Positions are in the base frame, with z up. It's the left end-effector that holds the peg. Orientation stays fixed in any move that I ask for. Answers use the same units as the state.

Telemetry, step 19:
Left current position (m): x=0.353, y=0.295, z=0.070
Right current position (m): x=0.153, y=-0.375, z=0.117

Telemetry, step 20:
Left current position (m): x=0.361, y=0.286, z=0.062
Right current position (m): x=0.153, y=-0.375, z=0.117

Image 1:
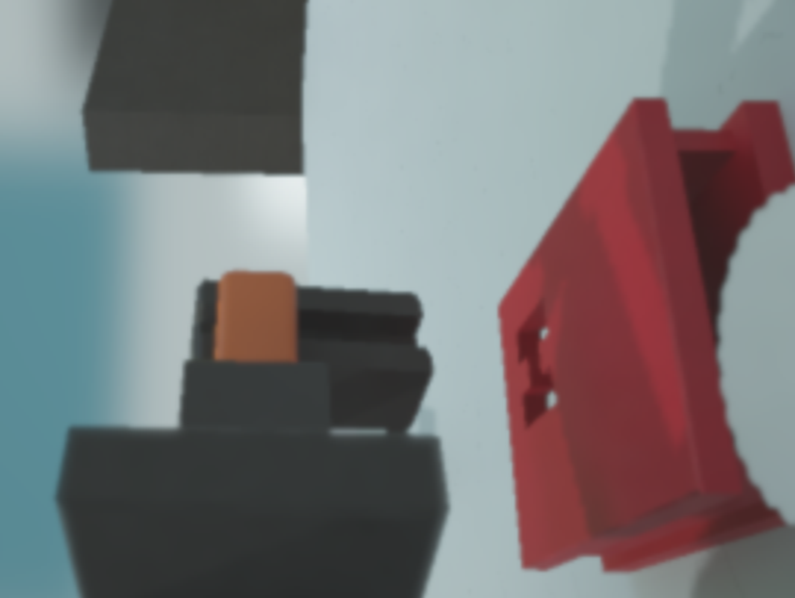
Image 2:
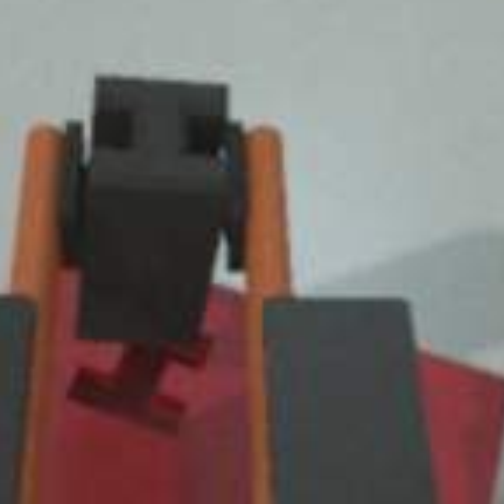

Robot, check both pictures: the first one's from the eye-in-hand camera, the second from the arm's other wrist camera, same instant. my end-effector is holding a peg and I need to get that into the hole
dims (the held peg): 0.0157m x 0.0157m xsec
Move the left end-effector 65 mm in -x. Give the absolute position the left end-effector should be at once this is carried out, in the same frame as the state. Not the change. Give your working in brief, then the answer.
Now at x=0.361, y=0.286, z=0.062
Move by x=-0.065, y=0.000, z=0.000
x: 0.361 - 0.065 = 0.296
y: 0.286 + 0.000 = 0.286
z: 0.062 + 0.000 = 0.062
Answer: x=0.296, y=0.286, z=0.062

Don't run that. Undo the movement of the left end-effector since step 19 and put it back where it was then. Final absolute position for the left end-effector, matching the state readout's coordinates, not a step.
x=0.353, y=0.295, z=0.070
